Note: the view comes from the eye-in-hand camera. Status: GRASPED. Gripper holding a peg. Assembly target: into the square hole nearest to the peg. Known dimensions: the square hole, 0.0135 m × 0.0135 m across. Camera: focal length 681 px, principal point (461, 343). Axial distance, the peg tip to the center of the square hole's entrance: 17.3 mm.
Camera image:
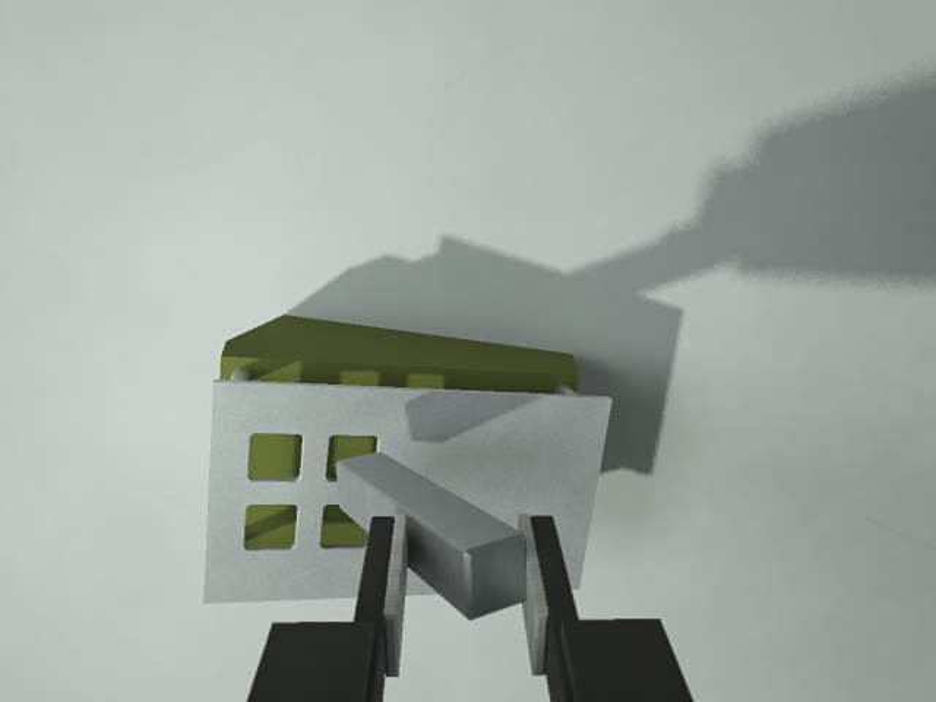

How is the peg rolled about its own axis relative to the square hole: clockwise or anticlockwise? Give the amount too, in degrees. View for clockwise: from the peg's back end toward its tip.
8° anticlockwise

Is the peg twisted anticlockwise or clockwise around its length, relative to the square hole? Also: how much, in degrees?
8° anticlockwise

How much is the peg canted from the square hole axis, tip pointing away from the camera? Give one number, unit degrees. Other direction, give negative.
5

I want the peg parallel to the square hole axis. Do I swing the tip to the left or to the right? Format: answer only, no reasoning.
right

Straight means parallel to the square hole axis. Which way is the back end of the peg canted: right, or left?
It's canted right.

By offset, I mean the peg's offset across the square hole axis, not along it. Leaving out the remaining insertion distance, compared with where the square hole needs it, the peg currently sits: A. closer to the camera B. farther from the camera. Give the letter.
A

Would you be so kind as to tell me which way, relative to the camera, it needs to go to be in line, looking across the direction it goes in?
Away from the camera

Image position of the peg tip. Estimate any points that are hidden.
(360, 479)

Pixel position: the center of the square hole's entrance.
(352, 459)

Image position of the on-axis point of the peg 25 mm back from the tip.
(401, 508)

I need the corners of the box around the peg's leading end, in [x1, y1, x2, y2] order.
[338, 454, 381, 504]

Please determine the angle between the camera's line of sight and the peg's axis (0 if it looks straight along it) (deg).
26

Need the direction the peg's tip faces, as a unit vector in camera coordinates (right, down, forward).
[-0.49, -0.08, 0.87]

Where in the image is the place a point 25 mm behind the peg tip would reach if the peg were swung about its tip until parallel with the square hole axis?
(372, 527)

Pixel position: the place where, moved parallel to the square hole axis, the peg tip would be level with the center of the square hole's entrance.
(353, 452)
